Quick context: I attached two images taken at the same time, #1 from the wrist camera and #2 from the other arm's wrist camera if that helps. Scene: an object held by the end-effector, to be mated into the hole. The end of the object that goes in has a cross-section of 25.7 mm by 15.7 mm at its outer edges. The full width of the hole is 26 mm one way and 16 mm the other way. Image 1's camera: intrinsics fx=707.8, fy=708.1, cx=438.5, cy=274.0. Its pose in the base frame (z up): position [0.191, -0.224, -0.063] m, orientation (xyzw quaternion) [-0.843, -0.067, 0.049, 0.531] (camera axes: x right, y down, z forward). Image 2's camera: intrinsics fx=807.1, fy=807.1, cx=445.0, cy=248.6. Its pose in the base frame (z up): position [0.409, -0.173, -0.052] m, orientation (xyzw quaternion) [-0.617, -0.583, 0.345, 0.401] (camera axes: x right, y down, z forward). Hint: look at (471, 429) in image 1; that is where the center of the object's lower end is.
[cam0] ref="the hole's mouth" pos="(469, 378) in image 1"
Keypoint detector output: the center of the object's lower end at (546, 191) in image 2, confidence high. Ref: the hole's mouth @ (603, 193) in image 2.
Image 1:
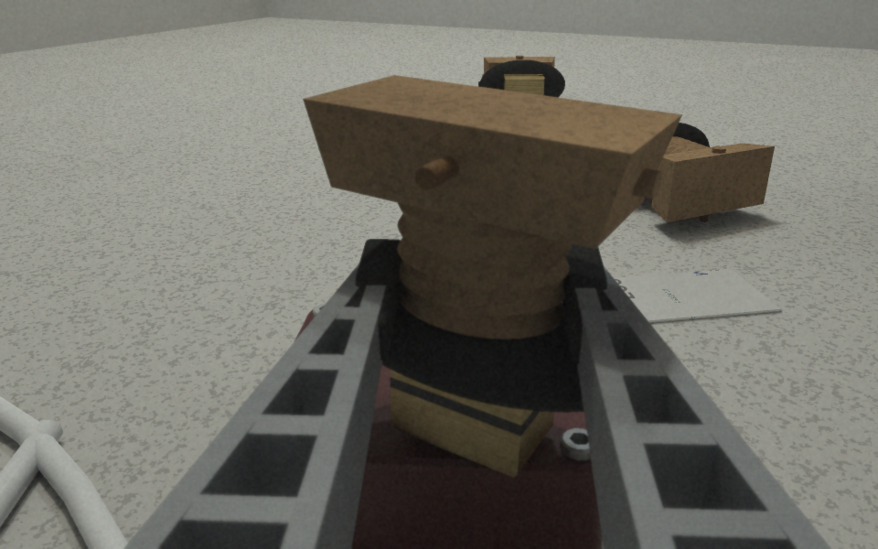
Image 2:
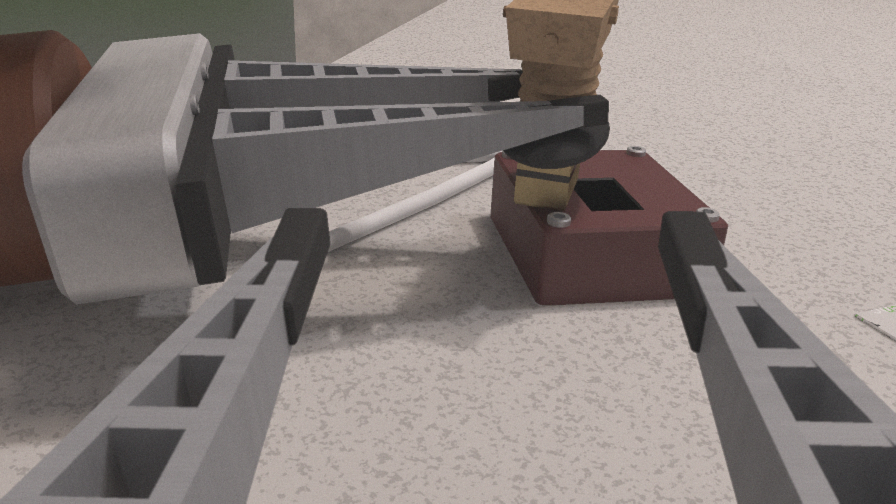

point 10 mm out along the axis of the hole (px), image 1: (469, 338)
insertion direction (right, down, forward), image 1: [0.01, 0.90, 0.43]
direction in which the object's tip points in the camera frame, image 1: [-0.02, 0.90, 0.44]
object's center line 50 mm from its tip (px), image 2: (565, 30)
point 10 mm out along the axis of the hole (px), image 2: (607, 164)
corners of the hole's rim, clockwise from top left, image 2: (566, 179), (612, 178), (642, 208), (592, 210)
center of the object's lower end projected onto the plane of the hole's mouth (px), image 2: (546, 196)
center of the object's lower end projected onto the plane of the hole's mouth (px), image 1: (471, 436)
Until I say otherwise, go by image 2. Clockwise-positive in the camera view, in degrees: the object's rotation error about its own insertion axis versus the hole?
26°
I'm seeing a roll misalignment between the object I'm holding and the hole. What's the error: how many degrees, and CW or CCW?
26° CW
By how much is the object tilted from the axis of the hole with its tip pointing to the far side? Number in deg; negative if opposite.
+2
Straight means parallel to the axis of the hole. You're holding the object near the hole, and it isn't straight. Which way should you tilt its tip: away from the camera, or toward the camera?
toward
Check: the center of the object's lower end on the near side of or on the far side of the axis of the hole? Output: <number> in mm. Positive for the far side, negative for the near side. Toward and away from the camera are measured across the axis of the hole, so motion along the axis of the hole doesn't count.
-7.8
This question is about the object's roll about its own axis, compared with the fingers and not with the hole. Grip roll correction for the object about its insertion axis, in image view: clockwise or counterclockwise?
counterclockwise
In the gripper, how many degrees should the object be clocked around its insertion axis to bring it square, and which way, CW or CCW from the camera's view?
27° CCW
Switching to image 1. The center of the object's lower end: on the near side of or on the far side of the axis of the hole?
near side
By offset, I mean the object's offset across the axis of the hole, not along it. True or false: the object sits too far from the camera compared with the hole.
False
